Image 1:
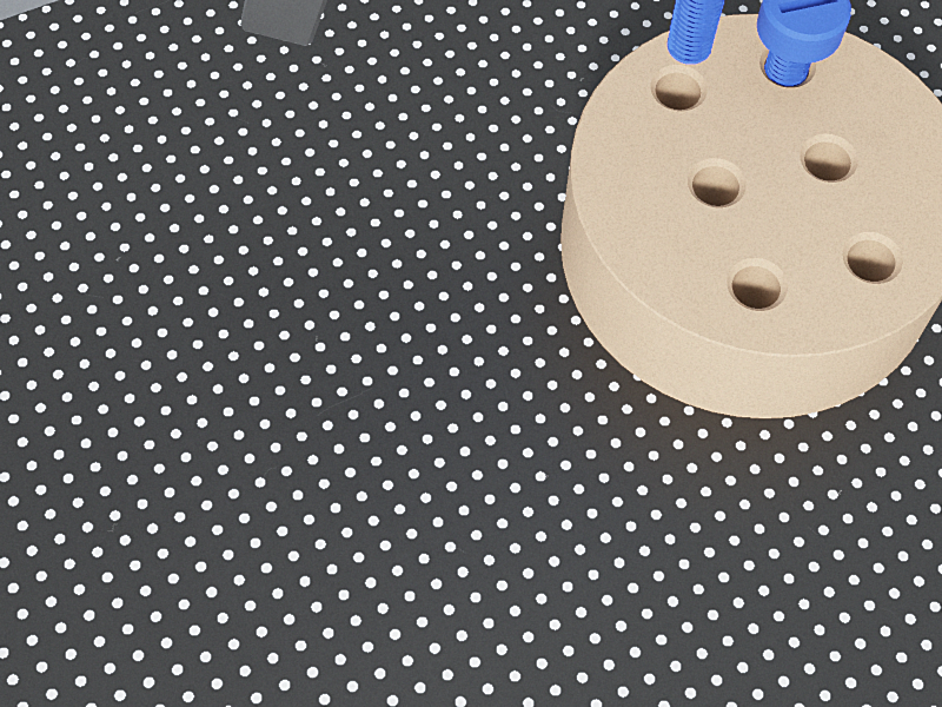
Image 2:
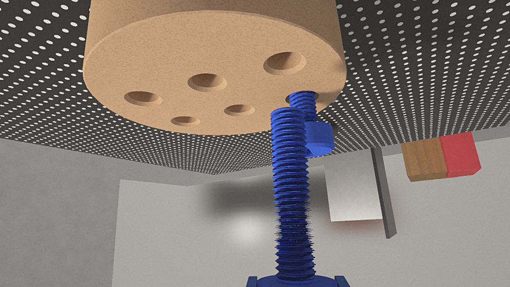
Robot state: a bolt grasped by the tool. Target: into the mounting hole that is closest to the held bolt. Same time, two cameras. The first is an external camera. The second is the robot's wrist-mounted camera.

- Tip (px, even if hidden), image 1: (689, 46)
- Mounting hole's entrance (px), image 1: (678, 87)
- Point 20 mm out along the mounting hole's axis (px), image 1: (686, 53)
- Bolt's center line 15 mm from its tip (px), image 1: (695, 20)
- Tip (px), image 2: (287, 113)
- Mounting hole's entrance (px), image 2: (284, 64)
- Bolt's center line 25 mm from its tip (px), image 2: (290, 167)
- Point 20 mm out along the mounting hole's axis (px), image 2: (288, 103)
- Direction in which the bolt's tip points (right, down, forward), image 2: [-0.02, -0.96, 0.27]
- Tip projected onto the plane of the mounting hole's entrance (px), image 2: (282, 64)
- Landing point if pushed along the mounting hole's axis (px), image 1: (679, 89)
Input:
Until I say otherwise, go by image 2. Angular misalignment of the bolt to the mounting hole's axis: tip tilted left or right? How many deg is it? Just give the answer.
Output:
2° right
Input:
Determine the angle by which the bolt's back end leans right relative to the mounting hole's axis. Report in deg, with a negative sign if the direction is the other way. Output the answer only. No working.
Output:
-2
